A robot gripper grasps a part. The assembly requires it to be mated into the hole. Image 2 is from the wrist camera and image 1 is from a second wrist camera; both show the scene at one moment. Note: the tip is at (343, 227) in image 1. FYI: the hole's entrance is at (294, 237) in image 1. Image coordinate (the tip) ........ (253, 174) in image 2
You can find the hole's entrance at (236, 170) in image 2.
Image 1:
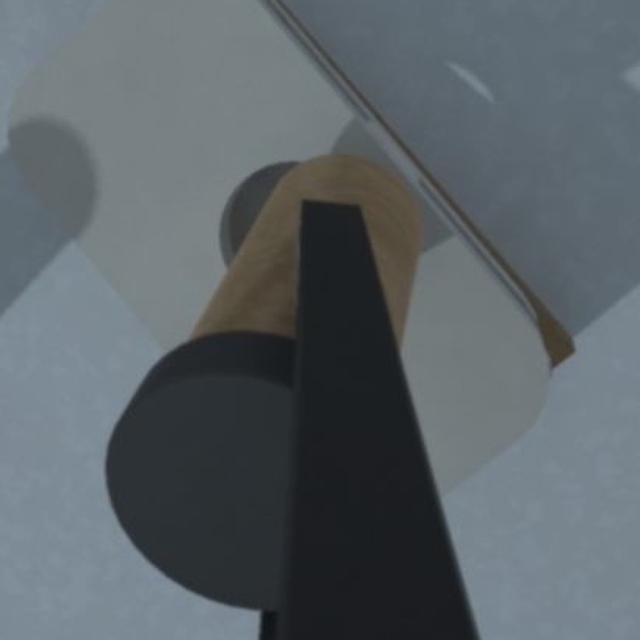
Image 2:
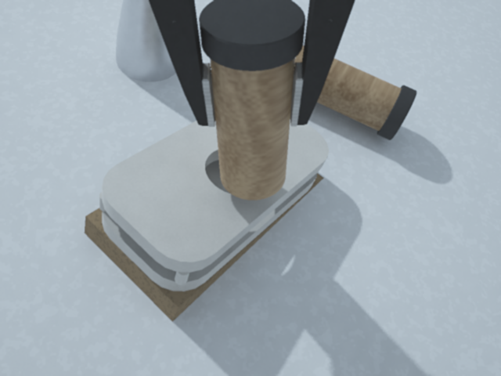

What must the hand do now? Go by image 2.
Swing the part's rear end 14° right and 4° to the far side, pivoting on its tip. Shift the part 7.7 mm left and 8.0 mm to the far side. Then guide it straight in.
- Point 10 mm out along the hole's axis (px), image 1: (285, 248)
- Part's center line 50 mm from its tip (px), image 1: (284, 385)
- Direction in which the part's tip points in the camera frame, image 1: [0.19, -0.33, 0.93]
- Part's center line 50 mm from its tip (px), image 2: (252, 77)
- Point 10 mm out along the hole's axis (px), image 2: (241, 155)
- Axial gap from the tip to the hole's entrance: 9.3 mm
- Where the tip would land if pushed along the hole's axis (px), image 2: (247, 188)
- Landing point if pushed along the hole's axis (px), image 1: (349, 219)

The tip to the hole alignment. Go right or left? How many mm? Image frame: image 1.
Left, 10.4 mm

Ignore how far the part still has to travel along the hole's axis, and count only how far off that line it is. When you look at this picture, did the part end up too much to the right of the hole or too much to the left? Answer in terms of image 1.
right

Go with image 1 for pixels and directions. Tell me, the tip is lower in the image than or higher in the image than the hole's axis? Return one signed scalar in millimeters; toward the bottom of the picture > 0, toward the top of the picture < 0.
-3.9

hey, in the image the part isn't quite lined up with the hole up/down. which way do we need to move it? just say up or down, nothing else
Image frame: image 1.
down
